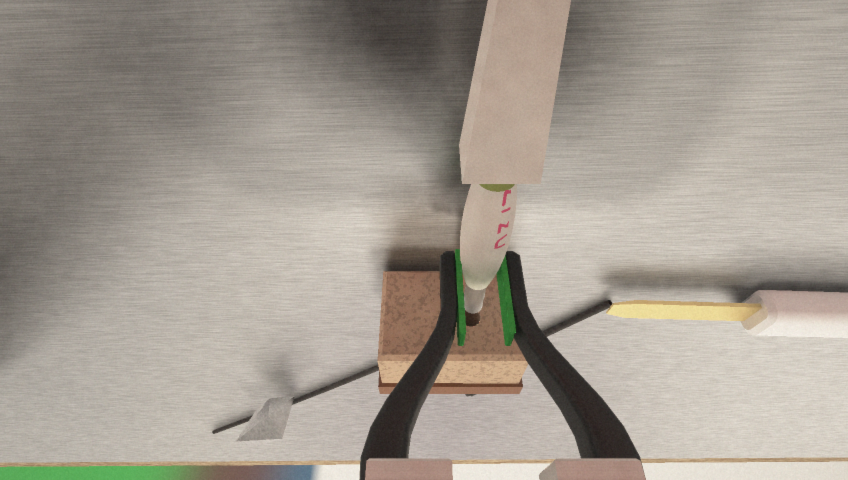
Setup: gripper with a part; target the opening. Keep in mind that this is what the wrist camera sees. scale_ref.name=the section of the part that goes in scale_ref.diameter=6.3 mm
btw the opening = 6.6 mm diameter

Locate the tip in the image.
[472, 305]

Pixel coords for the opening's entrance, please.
[470, 317]

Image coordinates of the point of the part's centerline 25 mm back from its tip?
[480, 260]

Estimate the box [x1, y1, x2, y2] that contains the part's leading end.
[462, 296, 482, 313]

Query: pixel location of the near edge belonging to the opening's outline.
[468, 325]

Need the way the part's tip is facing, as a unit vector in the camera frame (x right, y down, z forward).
[0.00, 0.60, 0.80]

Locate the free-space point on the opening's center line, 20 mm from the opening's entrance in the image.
[476, 284]

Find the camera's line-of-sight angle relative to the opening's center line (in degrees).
28

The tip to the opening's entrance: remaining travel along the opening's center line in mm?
4.7 mm

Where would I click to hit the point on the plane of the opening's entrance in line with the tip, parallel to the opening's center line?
[471, 312]

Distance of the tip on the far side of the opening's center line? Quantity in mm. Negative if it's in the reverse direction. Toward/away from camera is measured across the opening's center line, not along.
1.8
